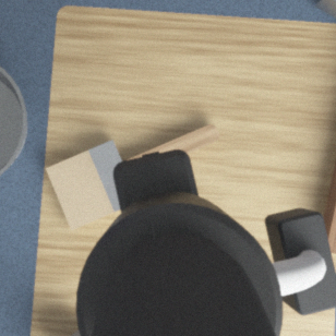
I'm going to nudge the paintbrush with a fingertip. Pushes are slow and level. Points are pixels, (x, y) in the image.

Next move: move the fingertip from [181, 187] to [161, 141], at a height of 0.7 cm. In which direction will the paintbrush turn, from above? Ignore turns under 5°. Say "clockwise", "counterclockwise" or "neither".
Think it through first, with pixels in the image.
In the image, it goes mostly up.
The center of mass is at [118, 173].
The push's line passes right of the center of mass.
Pushing up, right of the center of mass, turns it counterclockwise.
Answer: counterclockwise
